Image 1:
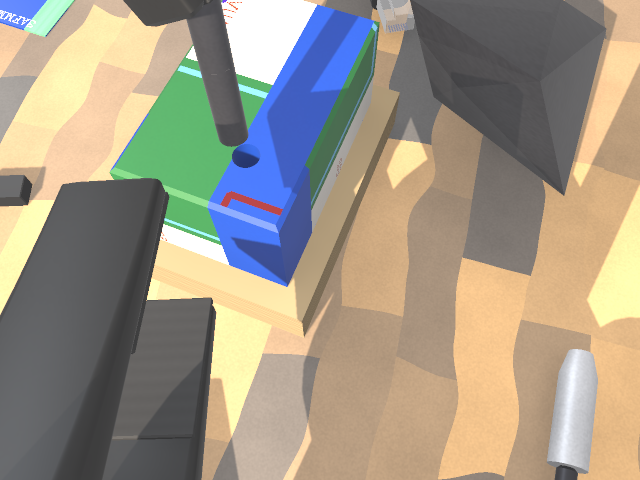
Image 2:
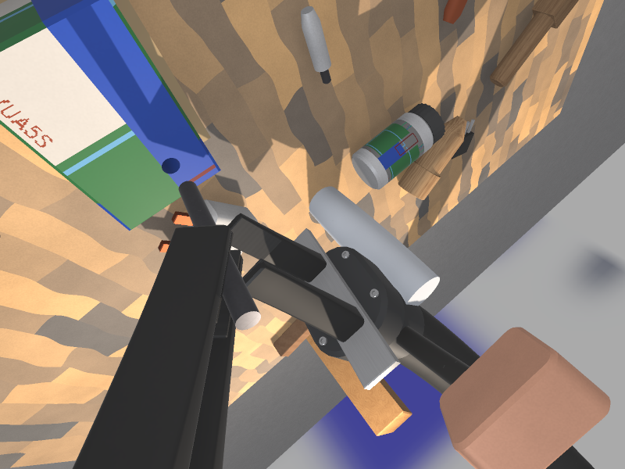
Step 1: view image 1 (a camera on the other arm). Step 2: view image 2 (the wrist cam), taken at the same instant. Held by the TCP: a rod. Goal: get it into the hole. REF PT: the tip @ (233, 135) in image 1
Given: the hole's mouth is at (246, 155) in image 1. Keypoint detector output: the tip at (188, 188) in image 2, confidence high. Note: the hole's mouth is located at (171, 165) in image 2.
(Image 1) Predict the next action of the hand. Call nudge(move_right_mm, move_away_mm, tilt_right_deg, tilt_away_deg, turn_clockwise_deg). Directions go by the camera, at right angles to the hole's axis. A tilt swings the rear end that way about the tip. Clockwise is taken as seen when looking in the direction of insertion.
nudge(1.8, 2.8, 0, -9, 0)
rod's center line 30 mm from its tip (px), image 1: (205, 18)
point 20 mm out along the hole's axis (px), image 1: (234, 103)
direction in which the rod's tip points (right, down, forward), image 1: [0.05, 0.56, 0.83]
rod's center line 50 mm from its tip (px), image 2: (228, 277)
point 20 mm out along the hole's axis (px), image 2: (190, 193)
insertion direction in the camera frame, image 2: [-0.57, -0.61, 0.55]
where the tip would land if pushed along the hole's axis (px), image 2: (175, 171)
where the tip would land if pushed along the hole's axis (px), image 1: (241, 166)

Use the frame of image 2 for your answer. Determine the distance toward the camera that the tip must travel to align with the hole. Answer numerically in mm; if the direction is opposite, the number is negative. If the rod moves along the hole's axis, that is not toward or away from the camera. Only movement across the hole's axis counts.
3

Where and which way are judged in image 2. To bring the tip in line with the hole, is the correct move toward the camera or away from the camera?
toward

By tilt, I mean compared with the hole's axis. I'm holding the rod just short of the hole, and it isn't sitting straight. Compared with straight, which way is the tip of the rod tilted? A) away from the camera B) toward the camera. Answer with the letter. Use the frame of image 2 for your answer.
A

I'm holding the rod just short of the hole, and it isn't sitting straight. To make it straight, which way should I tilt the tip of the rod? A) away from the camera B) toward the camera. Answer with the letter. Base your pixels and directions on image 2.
B
